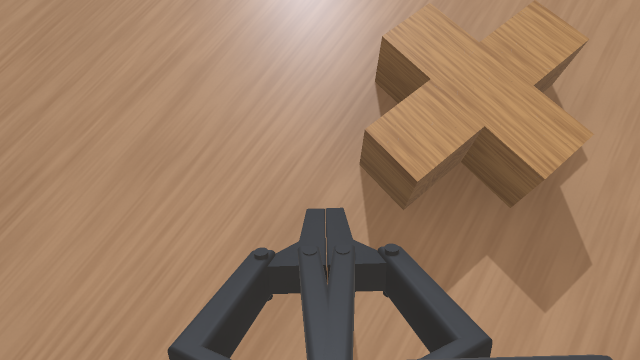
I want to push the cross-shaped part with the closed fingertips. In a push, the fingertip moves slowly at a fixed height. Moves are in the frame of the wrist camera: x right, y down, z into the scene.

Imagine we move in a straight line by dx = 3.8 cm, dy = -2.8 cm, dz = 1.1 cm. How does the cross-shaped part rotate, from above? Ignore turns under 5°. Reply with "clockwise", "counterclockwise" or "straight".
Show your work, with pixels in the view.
The push goes from [325, 220] to [416, 149].
In the view, it goes mostly right.
The center of mass is at [469, 104].
The push's line passes through the center of mass.
Pushing right, through the center of mass, slides it with almost no turn.
Answer: straight
